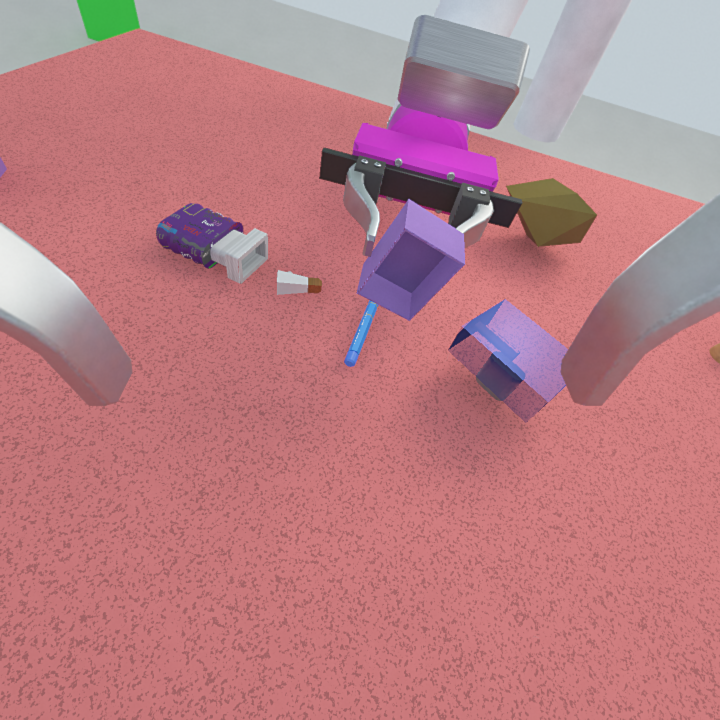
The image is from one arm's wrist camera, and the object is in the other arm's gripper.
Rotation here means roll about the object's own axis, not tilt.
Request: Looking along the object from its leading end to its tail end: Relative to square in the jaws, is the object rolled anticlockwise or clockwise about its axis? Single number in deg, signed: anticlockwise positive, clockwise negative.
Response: -18
